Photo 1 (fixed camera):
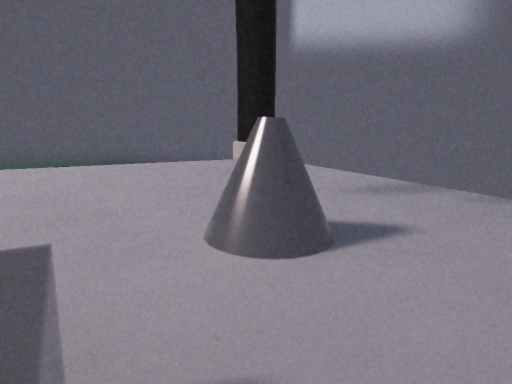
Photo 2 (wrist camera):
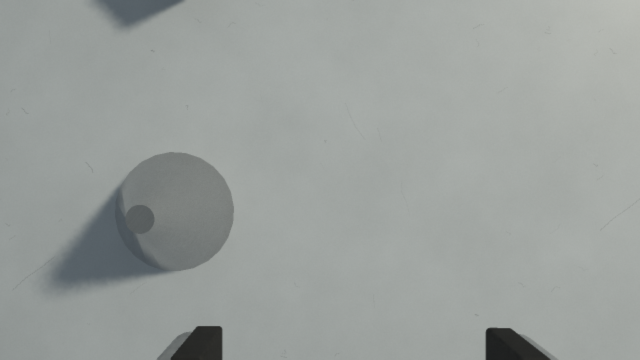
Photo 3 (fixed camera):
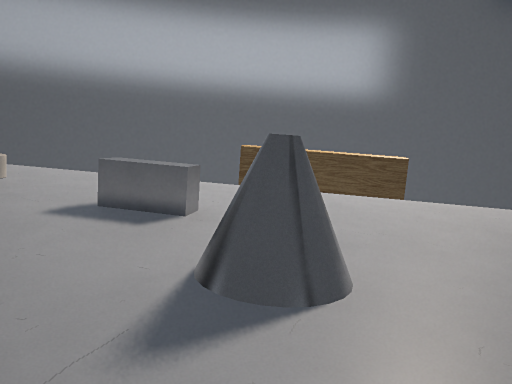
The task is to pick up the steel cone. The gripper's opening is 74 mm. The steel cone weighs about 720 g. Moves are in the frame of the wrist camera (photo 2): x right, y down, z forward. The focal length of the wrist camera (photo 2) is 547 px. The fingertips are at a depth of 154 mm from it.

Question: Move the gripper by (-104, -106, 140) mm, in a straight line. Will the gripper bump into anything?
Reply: No.

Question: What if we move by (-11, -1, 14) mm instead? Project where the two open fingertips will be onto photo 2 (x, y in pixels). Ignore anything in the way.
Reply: (194, 338) and (434, 340)

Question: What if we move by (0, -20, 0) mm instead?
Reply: (222, 287) and (485, 289)

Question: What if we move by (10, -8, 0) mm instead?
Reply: (256, 329) and (519, 331)

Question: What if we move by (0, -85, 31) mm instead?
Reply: (238, 77) and (457, 78)

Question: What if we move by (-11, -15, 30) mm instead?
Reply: (205, 284) and (425, 285)
